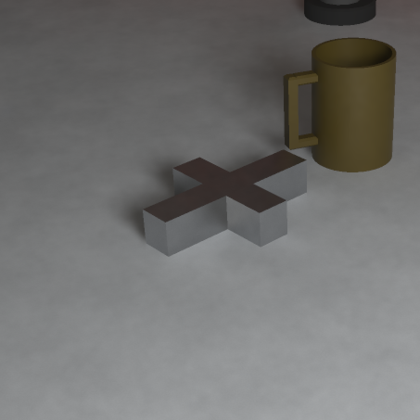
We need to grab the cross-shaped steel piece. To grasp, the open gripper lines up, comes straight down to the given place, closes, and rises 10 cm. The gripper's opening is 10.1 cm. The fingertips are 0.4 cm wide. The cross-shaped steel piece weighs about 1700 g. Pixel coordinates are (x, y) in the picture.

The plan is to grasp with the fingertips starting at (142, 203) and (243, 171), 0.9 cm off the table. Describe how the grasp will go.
It swings in the fingers, since they grip too far from its center of mass.
